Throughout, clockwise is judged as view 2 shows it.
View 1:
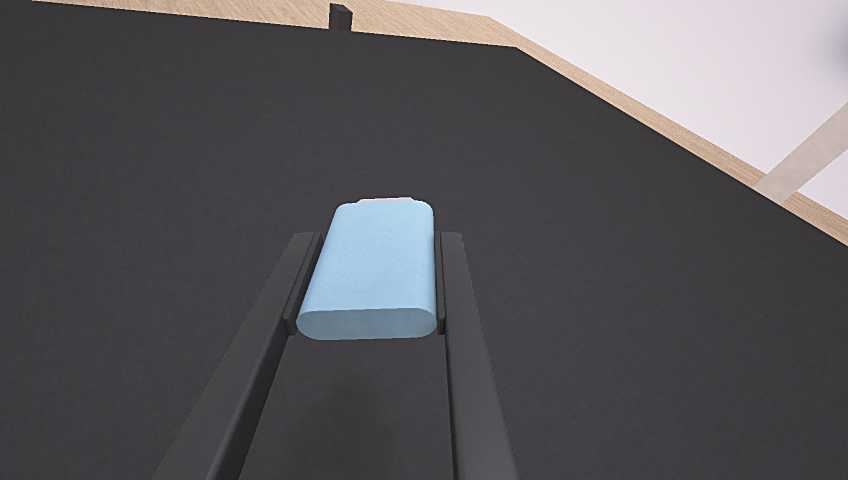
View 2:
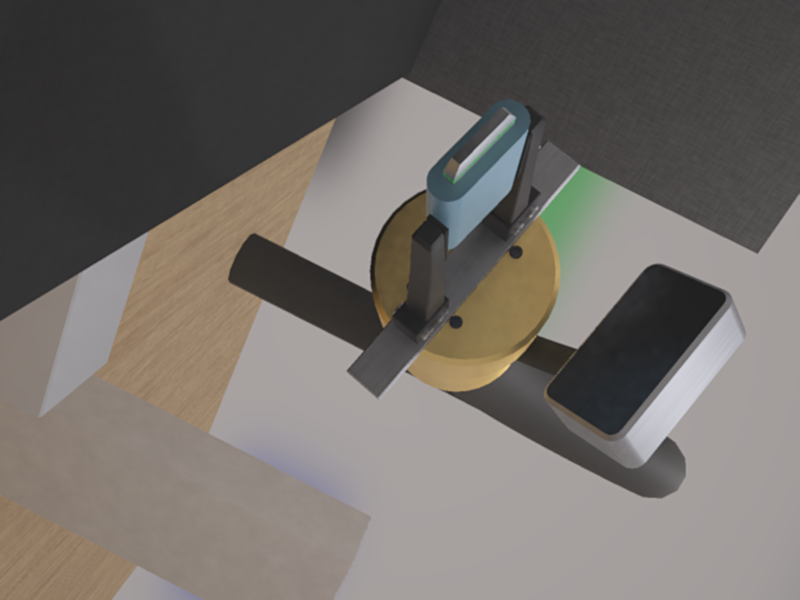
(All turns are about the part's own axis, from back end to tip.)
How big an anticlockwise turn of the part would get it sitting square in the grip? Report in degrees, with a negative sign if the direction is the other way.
3

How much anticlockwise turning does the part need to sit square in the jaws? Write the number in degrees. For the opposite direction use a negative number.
3
